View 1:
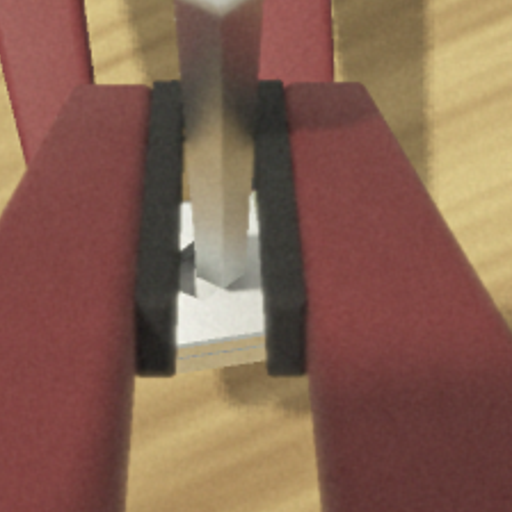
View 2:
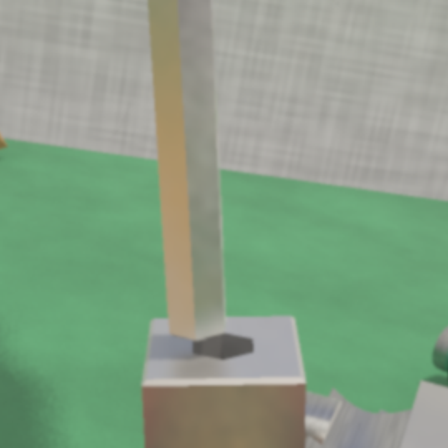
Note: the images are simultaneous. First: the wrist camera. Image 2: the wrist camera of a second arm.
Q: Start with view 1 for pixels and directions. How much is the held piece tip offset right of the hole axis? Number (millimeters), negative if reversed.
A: +2
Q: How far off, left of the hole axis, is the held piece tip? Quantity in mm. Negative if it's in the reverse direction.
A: -2
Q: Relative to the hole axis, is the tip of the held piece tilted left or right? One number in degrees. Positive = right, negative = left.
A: -1.1
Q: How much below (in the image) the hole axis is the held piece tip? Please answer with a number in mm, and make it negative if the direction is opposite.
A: -1
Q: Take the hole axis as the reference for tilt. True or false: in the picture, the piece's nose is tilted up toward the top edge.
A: False
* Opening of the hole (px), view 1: (199, 270)
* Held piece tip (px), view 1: (220, 261)
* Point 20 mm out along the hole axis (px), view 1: (191, 232)
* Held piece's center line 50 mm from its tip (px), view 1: (218, 113)
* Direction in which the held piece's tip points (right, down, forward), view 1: [0.02, 0.40, 0.92]
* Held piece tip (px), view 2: (198, 330)
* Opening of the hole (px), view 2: (223, 345)
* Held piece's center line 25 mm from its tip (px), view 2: (182, 40)
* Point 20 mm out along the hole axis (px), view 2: (219, 121)
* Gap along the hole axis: 2 mm
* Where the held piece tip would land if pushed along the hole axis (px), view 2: (198, 347)
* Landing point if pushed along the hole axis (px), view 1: (220, 264)
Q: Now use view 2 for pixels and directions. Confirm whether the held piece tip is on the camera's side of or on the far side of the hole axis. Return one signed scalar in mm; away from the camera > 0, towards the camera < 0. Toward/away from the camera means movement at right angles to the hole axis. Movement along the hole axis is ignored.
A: 0
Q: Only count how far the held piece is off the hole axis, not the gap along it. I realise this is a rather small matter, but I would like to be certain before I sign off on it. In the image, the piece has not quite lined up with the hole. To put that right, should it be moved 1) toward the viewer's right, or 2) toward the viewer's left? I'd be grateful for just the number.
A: 1
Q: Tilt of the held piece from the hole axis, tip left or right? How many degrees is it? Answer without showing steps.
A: Right, 1.4°
